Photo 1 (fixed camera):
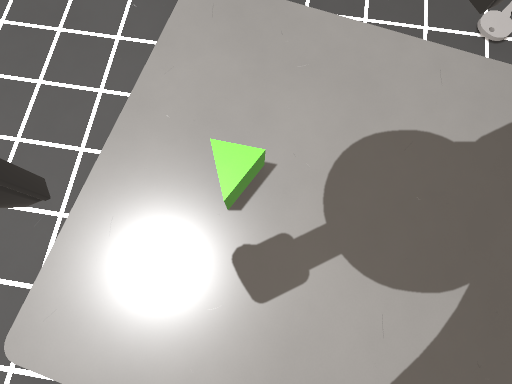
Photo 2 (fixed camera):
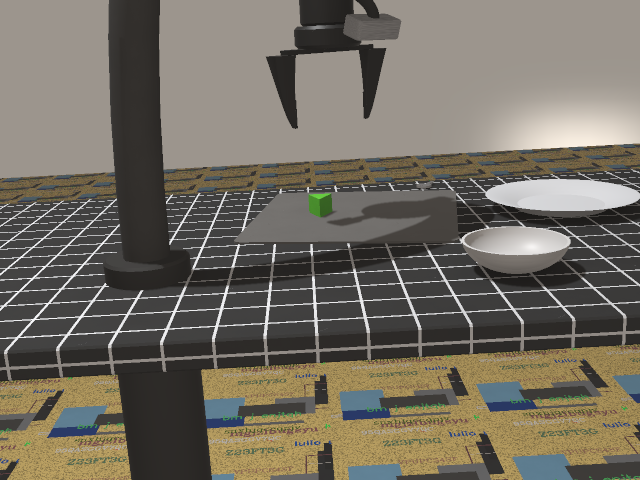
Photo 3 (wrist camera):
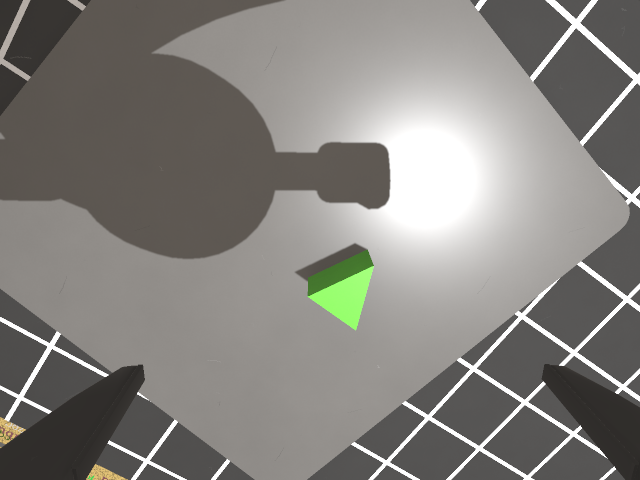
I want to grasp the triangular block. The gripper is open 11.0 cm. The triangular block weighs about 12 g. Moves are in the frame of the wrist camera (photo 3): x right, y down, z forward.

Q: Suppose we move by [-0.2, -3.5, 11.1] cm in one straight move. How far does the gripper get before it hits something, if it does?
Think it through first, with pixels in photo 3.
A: Path of the gripper's tip: [345, 371] to [328, 242]
Height above the table: 12.3 cm to 0.7 cm
Nothing is in the way.
Answer: All the way

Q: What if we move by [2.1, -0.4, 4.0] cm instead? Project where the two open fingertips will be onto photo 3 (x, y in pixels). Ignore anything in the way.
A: [245, 329] and [543, 329]

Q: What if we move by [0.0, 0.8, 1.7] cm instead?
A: [166, 382] and [515, 381]

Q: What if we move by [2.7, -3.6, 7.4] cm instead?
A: [272, 240] and [518, 241]

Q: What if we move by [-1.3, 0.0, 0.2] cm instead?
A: [100, 370] and [494, 369]
